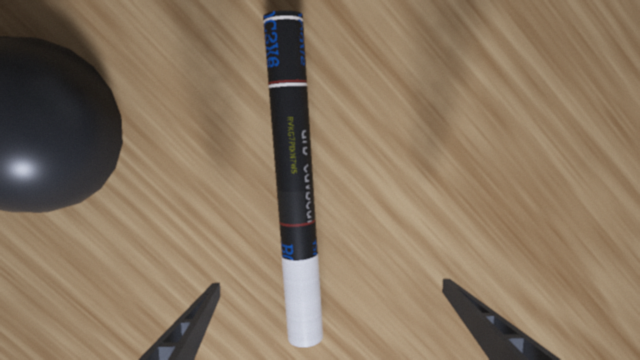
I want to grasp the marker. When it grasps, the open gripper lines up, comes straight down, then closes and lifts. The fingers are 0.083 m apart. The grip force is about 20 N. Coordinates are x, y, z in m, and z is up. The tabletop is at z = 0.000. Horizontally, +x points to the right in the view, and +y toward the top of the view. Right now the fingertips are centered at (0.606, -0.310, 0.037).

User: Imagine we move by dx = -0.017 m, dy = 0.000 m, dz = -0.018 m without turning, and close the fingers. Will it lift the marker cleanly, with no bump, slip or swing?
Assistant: No

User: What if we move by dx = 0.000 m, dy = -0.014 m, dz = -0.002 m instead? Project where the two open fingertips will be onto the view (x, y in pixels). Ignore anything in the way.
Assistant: (223, 321) and (438, 317)

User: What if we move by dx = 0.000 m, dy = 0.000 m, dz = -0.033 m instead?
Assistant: (235, 257) and (417, 254)
